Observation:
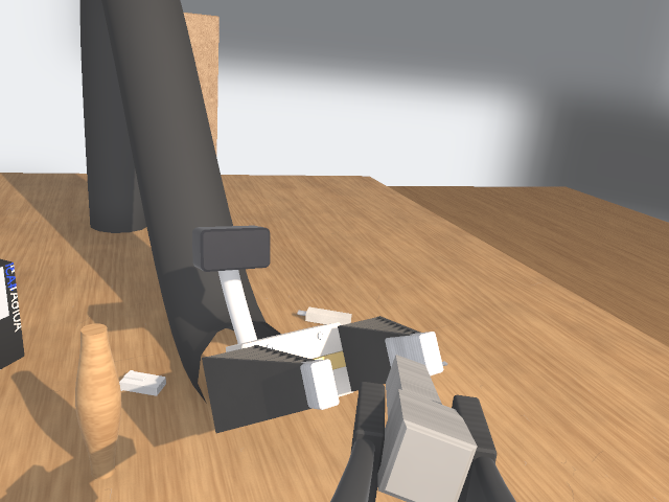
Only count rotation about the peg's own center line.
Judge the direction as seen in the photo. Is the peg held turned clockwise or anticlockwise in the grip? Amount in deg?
clockwise, 12°
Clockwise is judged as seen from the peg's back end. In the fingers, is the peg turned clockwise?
yes
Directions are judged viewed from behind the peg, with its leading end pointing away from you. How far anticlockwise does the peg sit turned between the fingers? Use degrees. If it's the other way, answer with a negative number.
-12
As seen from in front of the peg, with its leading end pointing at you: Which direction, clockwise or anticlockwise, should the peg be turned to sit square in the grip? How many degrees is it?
clockwise, 12°
